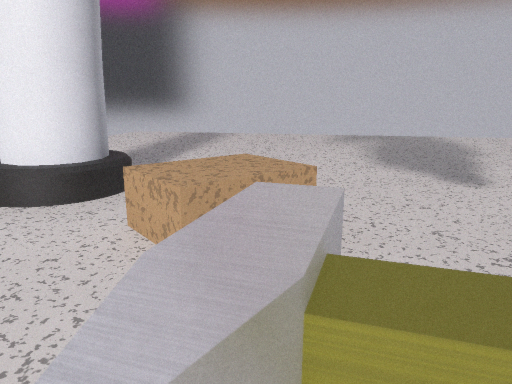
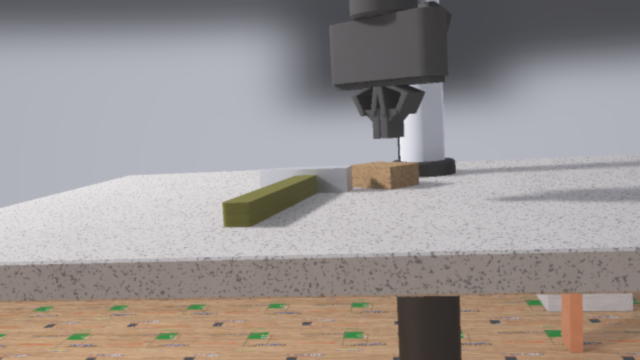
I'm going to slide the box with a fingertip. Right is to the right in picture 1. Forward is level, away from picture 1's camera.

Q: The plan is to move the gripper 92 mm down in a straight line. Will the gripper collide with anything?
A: Yes.
